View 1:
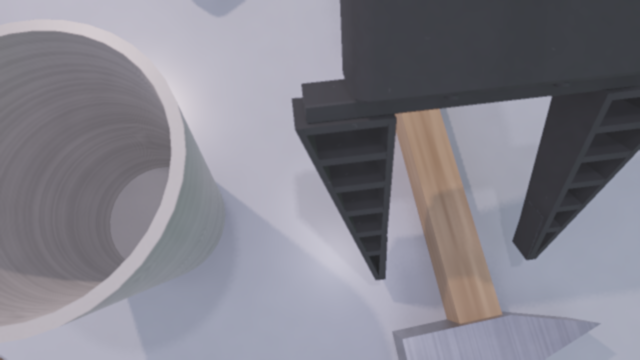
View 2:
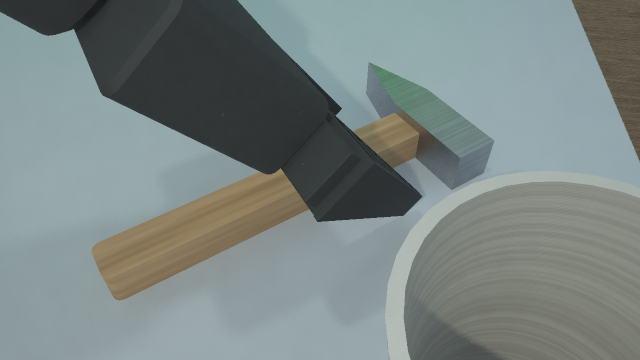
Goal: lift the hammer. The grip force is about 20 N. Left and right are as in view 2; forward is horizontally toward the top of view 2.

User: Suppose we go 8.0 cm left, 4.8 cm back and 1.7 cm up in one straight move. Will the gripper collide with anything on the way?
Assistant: No.
